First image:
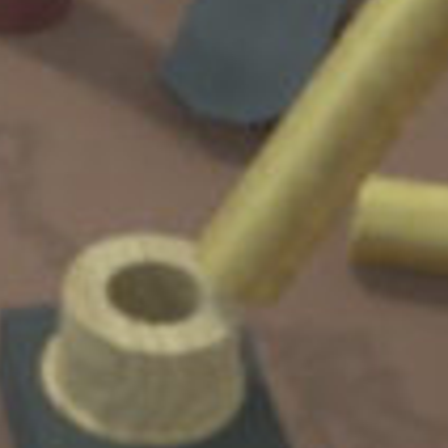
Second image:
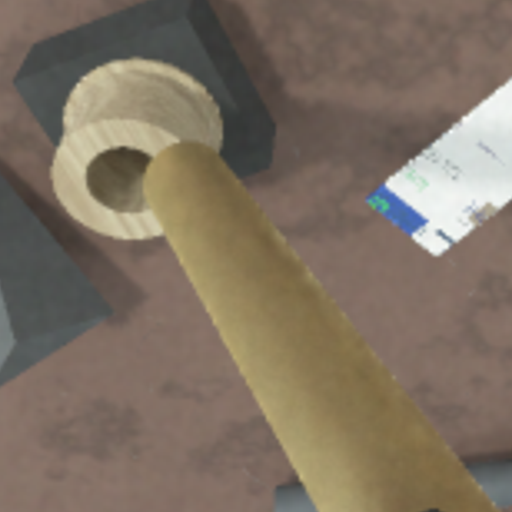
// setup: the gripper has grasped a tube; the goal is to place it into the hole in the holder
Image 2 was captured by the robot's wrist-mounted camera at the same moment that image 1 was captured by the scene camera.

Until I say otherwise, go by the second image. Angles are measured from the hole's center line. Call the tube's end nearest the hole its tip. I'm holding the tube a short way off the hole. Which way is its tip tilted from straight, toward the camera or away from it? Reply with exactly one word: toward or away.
away
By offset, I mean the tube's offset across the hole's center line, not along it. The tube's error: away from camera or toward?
Toward the camera.
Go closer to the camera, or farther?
Farther.
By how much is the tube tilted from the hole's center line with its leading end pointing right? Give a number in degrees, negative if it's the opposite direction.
-18
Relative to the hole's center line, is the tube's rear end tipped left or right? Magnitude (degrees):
right, 18 deg
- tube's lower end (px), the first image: [235, 275]
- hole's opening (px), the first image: [154, 292]
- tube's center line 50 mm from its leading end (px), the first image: [416, 23]
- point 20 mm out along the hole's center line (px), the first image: [168, 193]
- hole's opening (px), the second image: [126, 180]
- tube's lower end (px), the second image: [184, 180]
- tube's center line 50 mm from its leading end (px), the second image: [270, 309]
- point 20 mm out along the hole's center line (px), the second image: [104, 252]
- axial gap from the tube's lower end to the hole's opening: 4 mm
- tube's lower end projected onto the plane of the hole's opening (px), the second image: [187, 167]
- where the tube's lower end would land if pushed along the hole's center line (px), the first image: [232, 293]
